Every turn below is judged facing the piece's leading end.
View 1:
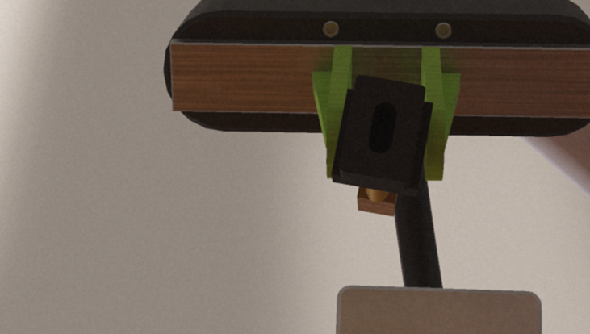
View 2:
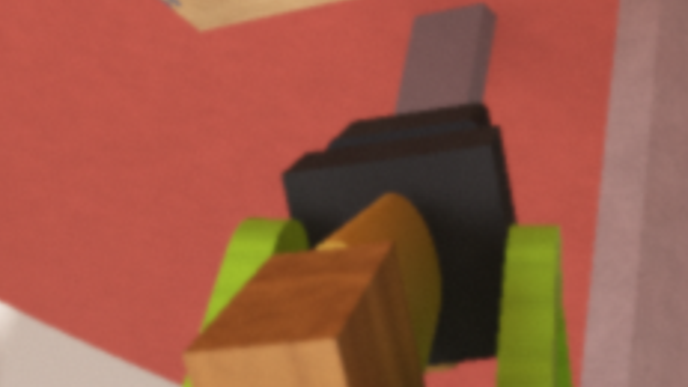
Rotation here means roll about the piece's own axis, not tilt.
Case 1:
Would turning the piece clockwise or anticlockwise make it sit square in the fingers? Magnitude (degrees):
9° anticlockwise

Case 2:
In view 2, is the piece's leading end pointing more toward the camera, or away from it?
Away
